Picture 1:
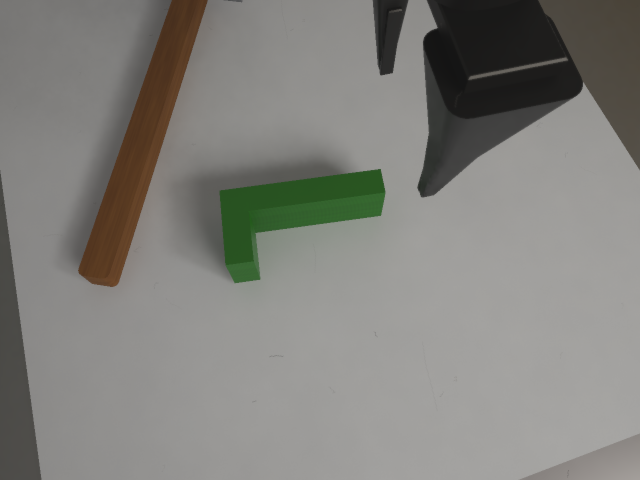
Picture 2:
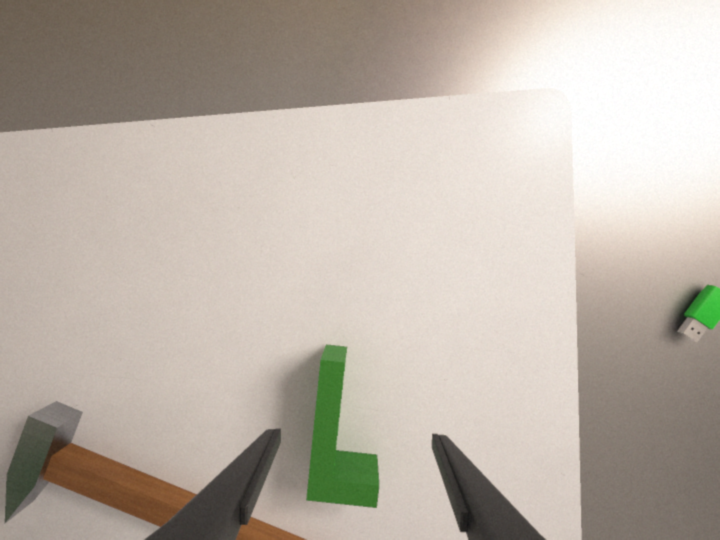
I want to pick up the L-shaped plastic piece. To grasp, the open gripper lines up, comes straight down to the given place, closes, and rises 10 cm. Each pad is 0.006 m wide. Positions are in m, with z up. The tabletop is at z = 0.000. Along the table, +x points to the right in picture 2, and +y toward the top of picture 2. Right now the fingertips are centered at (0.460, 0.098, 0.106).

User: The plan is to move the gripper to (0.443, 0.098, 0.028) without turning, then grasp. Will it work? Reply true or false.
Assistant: true
